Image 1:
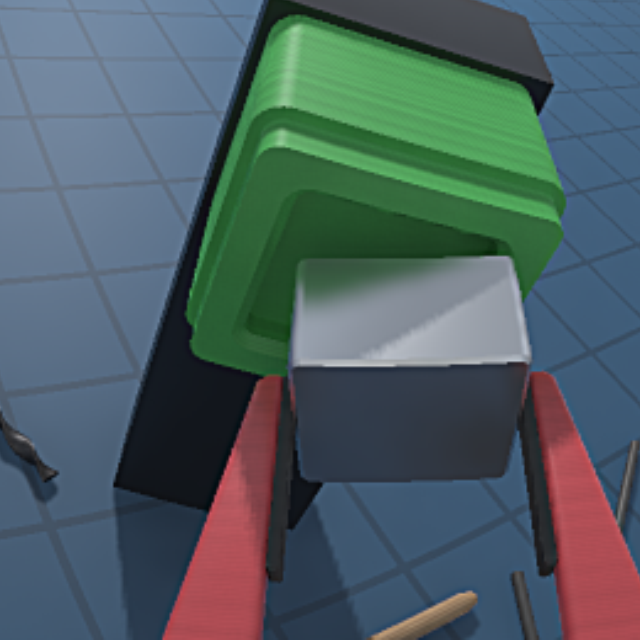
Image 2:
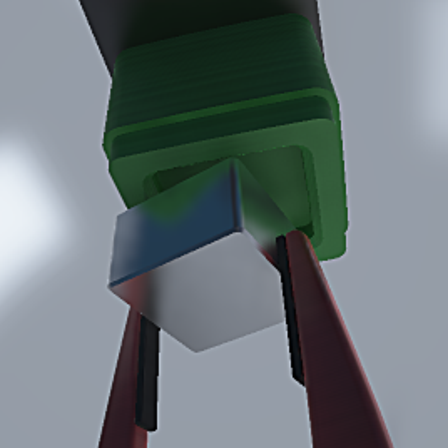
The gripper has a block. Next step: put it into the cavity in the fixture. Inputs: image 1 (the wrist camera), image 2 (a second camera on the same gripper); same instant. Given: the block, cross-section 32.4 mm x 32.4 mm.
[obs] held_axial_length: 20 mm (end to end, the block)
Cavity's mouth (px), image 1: (367, 300)
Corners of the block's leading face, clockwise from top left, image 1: (301, 258), (510, 255), (491, 379), (311, 382)
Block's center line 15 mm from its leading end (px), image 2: (213, 280)
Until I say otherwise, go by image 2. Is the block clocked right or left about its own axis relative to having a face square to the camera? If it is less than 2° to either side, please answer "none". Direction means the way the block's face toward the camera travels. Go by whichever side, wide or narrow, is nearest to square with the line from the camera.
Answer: Left
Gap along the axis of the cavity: 3.2 mm
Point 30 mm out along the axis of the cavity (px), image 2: (250, 327)
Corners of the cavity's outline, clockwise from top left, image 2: (149, 179), (302, 150), (316, 244), (188, 266)
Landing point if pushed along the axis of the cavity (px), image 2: (211, 217)
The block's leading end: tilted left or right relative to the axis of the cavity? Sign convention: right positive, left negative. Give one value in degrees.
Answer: 1
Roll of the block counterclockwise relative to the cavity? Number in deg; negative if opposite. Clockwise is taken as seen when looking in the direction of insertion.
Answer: 20
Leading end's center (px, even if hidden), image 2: (212, 228)
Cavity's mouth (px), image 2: (239, 214)
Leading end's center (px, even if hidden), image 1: (404, 326)
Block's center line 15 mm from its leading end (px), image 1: (406, 400)
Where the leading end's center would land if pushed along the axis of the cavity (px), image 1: (403, 312)
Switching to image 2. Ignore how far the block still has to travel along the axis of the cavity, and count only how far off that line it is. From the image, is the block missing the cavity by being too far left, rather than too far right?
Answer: Yes
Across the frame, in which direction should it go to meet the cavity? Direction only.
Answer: right
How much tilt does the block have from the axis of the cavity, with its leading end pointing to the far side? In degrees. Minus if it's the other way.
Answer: 3
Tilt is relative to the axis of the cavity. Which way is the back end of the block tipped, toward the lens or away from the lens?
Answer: Toward the lens
